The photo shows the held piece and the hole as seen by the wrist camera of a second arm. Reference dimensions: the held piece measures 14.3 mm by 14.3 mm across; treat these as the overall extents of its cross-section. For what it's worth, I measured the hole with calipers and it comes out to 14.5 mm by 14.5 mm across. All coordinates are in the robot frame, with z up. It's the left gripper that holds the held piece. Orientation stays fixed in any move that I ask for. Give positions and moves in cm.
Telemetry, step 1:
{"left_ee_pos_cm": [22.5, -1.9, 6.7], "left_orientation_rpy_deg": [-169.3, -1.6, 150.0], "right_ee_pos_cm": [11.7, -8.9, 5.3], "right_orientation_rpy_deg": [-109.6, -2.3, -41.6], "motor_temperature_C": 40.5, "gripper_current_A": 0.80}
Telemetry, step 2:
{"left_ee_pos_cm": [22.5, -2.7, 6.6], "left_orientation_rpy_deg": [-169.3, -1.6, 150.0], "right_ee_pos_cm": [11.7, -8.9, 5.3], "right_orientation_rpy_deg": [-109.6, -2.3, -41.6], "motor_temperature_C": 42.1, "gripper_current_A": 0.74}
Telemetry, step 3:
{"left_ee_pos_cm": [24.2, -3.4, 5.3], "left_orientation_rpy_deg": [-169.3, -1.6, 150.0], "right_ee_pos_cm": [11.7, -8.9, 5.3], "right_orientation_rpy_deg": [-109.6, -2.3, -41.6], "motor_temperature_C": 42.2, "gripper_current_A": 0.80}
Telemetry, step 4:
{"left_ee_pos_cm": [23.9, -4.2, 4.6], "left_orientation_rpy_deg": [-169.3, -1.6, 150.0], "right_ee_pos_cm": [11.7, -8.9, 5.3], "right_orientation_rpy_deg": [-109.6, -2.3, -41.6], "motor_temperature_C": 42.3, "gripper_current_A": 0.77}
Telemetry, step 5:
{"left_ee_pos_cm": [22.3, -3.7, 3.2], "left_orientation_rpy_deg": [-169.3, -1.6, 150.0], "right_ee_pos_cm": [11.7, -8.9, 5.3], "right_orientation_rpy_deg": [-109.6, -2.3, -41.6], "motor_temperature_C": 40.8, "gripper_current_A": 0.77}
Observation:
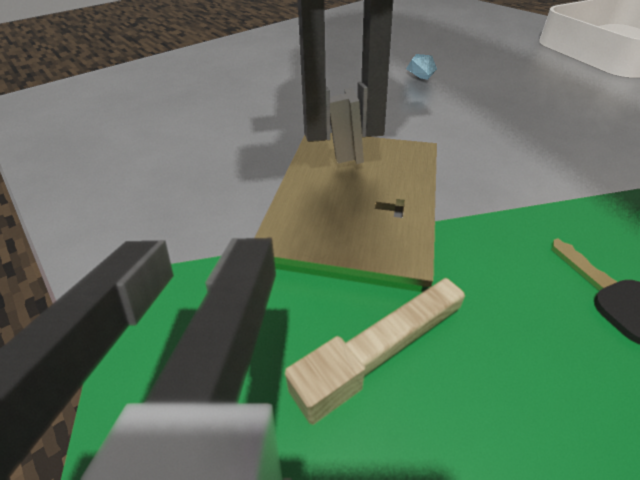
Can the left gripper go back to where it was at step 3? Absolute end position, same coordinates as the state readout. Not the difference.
[24.2, -3.4, 5.3]
